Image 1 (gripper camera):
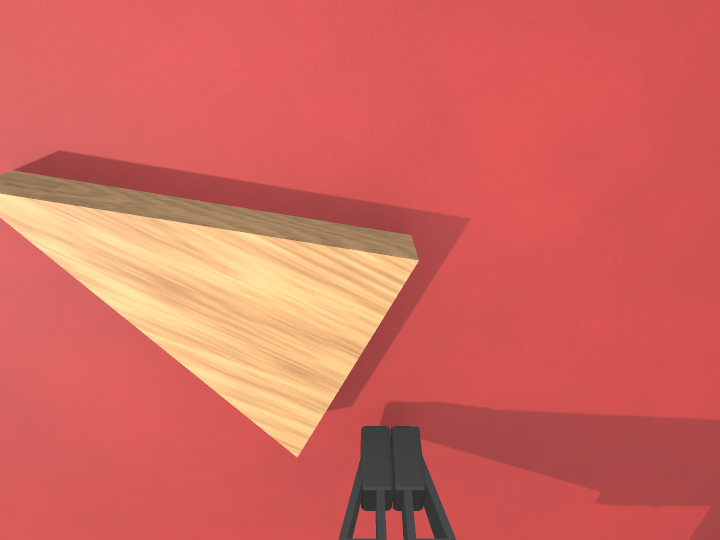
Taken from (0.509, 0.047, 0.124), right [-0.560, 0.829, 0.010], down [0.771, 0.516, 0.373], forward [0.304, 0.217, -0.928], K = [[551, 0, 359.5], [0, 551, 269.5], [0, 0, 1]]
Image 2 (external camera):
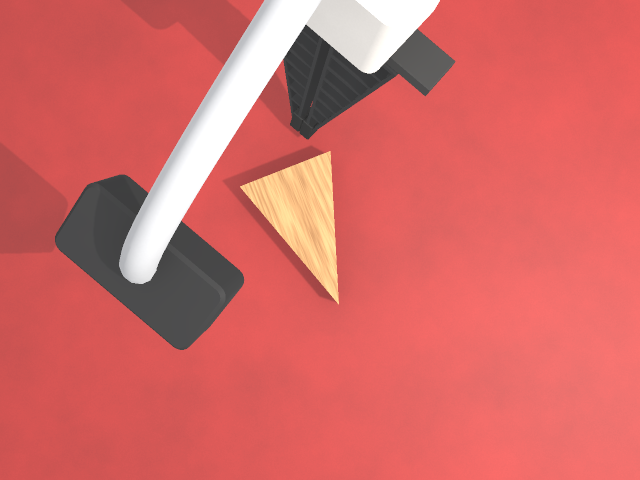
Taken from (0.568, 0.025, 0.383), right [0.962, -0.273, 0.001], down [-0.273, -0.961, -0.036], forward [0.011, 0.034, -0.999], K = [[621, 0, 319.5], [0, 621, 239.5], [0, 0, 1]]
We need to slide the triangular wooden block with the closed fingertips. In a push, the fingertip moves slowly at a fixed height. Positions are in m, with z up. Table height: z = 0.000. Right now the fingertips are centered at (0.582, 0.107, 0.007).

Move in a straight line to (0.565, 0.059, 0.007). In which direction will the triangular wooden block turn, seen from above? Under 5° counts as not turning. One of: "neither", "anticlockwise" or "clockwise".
neither

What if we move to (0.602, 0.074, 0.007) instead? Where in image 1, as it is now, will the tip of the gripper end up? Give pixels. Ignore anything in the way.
(240, 431)
